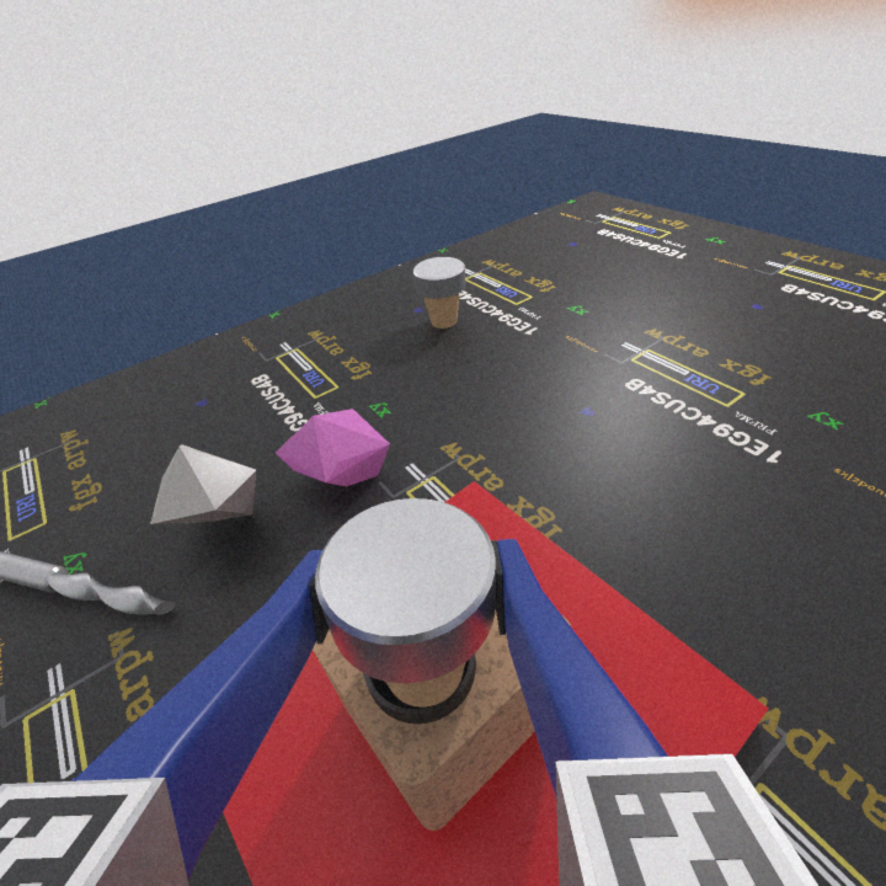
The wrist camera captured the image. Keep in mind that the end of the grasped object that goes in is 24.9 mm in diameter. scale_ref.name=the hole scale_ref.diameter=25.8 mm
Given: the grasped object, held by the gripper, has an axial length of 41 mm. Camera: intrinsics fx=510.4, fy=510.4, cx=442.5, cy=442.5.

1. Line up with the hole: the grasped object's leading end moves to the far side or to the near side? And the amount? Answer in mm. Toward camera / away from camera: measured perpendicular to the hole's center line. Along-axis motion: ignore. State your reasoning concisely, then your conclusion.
Bottom at (424, 667), hole at (418, 654)
Gap along the axis ≈ 0.8 mm
Pushed straight in, it lands at (425, 668)
Its miss has a component of 15.8 px to the near side
Scale that way ≈ 3.93 px/mm
Offset = 15.8 / 3.93 = 4.0 mm
Final answer: far side, 4.0 mm
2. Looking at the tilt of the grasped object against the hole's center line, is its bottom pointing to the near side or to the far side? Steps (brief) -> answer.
If it were straight, the grasped object would be seen about 25° from end-on
It's seen about 29° from end-on
Its upper end leans 29 - 25 = 4° to the far side, so its bottom points to the near side
Final answer: near side
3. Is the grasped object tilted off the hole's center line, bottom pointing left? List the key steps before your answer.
Bottom at (424, 667)
30 mm back along its center line: (411, 592)
If it were straight, that would be at (407, 602)
The difference has a component of 5.7 px right
At about 4.93 px/mm, that's 5.7 / 4.93 = 1.2 mm
Its upper end leans asin(1.2 / 30) = 2° that way, so its bottom points left
Final answer: yes
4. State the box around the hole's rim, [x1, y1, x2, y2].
[367, 607, 469, 708]
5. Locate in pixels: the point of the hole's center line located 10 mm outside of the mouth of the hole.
(413, 635)
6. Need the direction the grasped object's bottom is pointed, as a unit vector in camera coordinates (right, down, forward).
[0.07, 0.78, 0.62]
